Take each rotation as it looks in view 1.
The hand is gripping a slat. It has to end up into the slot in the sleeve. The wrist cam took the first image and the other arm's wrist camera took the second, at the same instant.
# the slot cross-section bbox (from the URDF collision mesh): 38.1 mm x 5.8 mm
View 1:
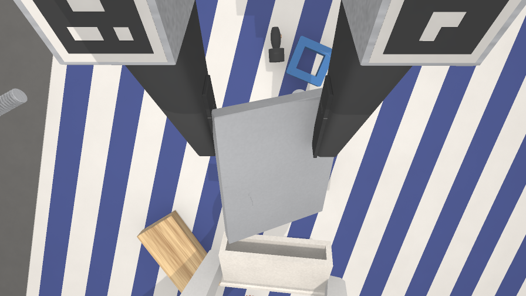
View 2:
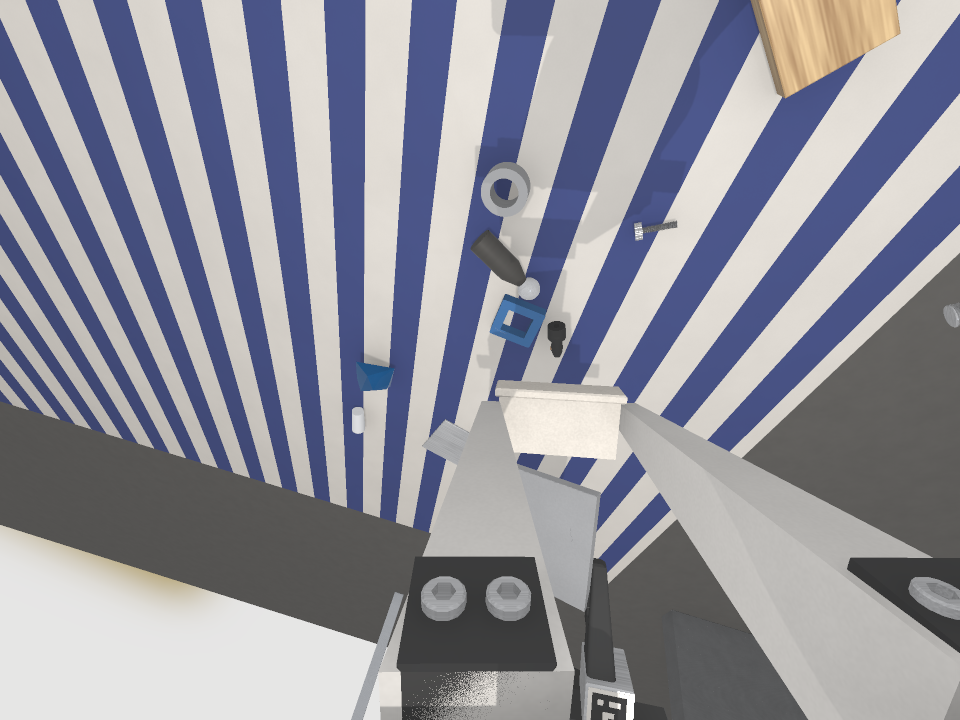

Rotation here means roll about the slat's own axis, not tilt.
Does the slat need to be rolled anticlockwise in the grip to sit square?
No
